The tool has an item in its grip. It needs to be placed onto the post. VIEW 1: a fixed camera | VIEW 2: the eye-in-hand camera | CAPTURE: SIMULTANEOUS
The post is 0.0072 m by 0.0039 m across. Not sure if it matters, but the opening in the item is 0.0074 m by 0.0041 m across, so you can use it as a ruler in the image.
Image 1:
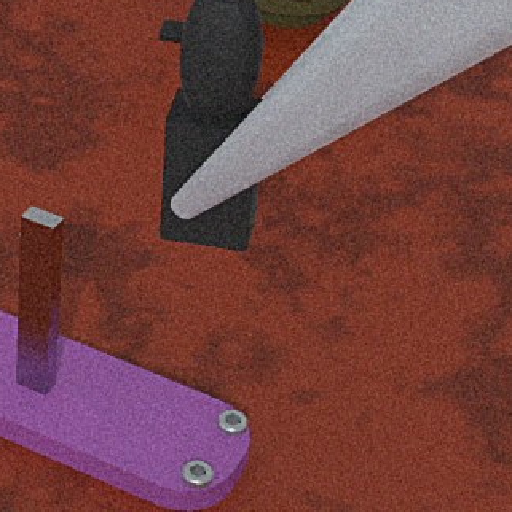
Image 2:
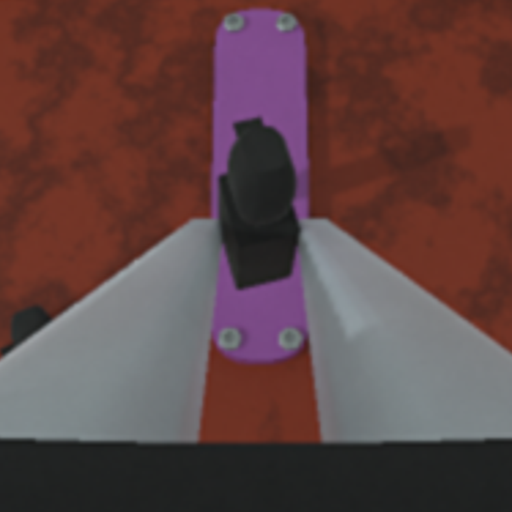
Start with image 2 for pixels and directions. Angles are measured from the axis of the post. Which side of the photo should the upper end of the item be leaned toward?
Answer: The left.

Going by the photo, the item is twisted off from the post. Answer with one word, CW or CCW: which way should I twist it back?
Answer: CW

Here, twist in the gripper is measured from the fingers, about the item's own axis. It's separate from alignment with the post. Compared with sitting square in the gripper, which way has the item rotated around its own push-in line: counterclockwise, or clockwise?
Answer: It has rotated counterclockwise, by 16 degrees.

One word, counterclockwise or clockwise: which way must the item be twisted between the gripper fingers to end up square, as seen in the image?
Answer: clockwise

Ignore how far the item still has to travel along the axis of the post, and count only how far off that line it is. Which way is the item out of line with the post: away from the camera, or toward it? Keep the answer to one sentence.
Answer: It is out of line toward the camera.

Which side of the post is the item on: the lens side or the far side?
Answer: the lens side

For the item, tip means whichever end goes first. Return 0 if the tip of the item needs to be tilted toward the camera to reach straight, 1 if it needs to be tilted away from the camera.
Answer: 1

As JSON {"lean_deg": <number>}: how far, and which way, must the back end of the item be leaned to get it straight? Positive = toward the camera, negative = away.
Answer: {"lean_deg": 3}

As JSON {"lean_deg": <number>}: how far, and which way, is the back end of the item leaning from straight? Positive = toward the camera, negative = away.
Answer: {"lean_deg": -3}
